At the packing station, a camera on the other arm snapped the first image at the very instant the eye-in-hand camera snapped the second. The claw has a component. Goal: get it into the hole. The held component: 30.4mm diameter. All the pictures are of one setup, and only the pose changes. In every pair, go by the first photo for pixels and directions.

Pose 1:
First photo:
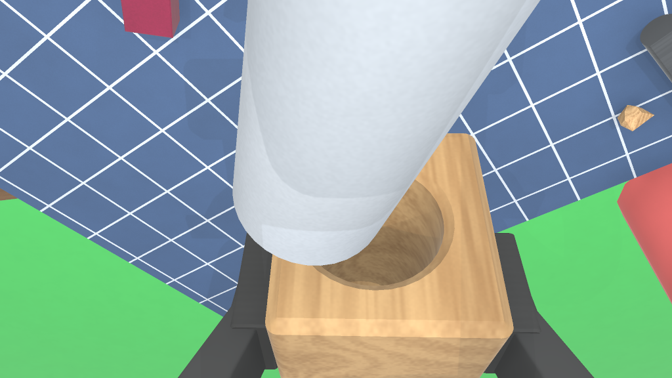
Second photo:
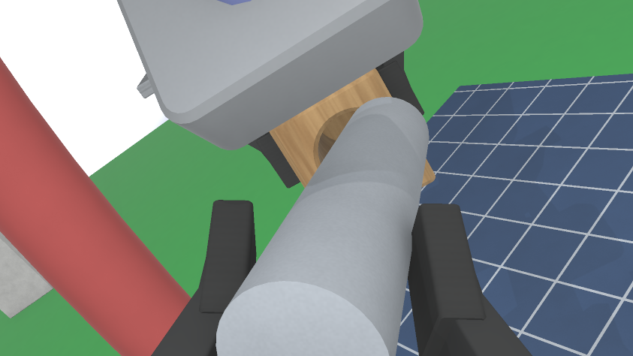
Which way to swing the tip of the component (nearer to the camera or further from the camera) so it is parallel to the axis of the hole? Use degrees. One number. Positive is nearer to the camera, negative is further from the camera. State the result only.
+7.6
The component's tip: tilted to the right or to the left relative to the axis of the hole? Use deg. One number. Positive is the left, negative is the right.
+12.7
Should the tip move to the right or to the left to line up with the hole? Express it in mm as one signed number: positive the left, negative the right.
-13.0
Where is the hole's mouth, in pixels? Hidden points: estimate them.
(372, 215)
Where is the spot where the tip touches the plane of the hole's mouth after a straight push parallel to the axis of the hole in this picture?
(313, 232)
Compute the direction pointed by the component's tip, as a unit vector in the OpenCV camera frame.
[-0.21, 0.48, 0.85]
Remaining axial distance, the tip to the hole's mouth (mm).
14.6 mm

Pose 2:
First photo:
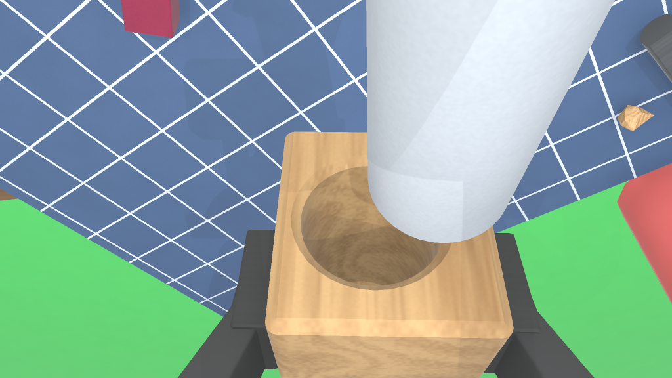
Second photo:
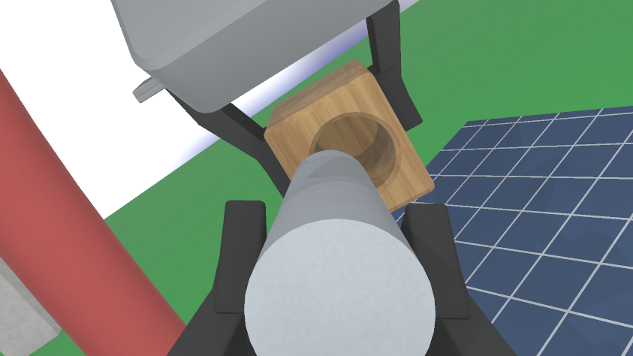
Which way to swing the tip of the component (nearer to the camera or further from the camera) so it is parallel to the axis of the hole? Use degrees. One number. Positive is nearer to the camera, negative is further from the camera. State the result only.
+8.9
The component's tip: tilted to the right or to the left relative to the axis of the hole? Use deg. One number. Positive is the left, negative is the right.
-1.3
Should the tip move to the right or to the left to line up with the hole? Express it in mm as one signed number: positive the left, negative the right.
+12.8
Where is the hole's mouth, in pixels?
(372, 215)
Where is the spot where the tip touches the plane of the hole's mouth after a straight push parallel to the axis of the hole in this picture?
(432, 202)
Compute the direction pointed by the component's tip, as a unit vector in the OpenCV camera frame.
[0.06, 0.49, 0.87]
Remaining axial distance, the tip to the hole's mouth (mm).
9.3 mm
